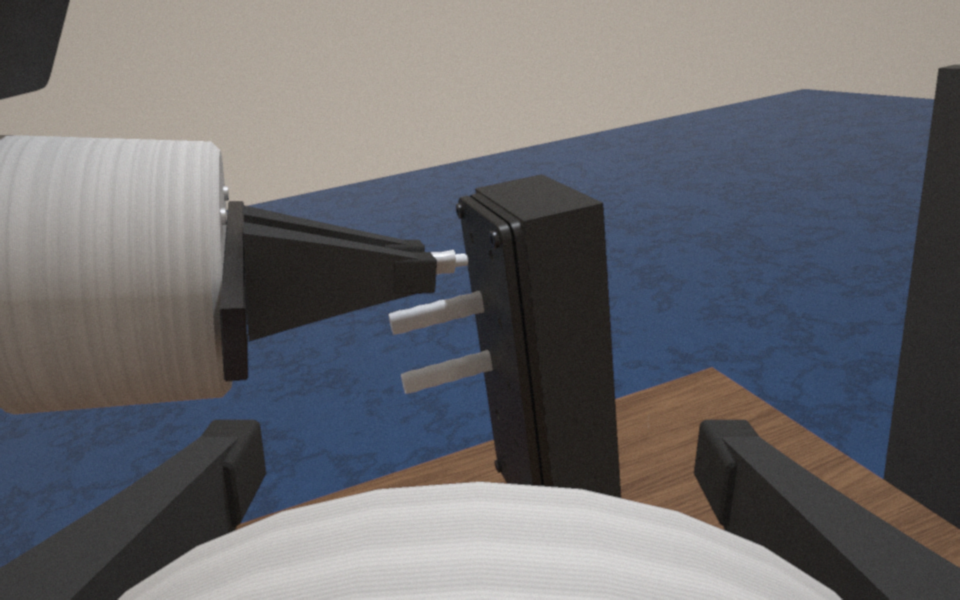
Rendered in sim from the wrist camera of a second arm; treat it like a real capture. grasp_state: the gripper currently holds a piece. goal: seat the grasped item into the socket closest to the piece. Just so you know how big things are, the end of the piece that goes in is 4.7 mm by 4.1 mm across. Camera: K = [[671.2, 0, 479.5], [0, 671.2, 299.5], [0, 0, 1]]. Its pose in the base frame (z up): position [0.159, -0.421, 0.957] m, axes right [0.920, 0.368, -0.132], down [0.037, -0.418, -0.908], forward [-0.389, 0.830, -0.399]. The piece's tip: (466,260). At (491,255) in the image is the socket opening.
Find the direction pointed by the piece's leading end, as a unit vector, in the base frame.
[0.76, 0.63, -0.12]
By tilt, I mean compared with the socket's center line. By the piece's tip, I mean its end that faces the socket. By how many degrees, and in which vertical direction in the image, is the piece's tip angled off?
6° down
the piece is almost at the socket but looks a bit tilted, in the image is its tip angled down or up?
its tip is angled down.
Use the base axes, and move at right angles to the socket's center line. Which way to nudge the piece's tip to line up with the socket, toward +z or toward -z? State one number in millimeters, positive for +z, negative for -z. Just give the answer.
-0.9
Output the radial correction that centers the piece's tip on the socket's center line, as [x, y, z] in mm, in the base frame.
[-0.4, 0.5, -0.9]
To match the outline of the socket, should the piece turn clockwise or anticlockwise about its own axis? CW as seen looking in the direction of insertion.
anticlockwise
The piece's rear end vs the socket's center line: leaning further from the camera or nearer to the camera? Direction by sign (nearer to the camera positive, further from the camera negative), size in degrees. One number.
2
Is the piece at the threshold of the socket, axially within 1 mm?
no
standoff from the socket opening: 9.9 mm
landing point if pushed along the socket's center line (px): (491,254)
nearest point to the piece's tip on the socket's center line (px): (466,261)
